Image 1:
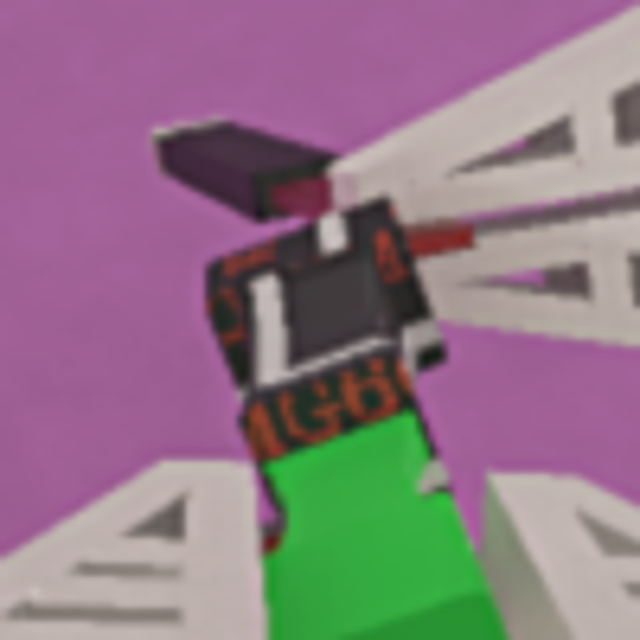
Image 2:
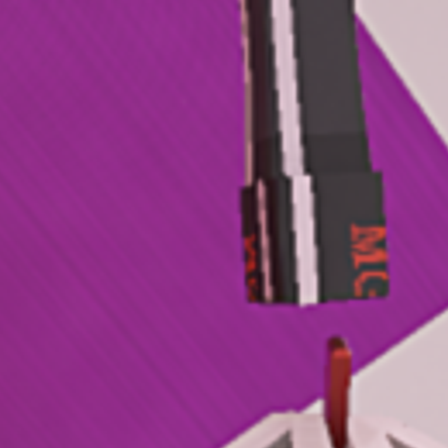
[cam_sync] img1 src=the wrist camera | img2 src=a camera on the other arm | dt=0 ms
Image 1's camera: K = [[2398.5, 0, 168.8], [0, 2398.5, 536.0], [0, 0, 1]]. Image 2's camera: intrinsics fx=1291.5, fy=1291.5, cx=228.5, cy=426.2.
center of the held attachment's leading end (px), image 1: [319, 292]
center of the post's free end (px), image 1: [436, 244]
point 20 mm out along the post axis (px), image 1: [502, 270]
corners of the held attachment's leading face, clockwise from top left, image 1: [201, 263], [389, 191], [437, 320], [252, 389]
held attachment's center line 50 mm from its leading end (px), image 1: [351, 492]
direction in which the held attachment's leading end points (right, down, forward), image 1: [0.02, -0.34, 0.94]
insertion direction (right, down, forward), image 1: [-0.13, -0.21, 0.97]
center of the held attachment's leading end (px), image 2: [315, 300]
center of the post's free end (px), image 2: [339, 343]
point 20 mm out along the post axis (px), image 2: [350, 130]
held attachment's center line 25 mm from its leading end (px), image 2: [299, 52]
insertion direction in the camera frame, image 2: [-0.03, 0.96, 0.29]
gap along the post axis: 2 mm
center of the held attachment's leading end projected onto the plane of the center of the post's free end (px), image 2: [314, 319]
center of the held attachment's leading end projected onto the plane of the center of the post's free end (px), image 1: [314, 289]

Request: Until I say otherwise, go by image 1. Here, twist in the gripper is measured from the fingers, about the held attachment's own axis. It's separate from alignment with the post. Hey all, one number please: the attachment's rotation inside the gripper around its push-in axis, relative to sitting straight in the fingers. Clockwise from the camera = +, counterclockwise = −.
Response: -23°

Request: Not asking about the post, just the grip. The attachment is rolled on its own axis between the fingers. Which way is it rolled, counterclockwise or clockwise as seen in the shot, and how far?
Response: Counterclockwise, 23°

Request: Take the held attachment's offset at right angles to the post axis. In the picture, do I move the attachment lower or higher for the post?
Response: Move it higher in the picture.

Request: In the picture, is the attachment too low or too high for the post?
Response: It's too low in the picture.

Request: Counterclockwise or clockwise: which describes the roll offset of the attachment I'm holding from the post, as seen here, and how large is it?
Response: Counterclockwise, 12°.

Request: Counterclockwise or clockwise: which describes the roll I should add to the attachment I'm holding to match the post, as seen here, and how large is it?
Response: Clockwise, 12°.

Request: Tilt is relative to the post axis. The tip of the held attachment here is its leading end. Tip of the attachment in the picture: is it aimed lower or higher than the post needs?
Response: higher

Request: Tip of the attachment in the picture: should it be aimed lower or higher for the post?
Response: lower

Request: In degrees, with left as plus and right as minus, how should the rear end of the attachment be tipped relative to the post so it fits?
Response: -9°
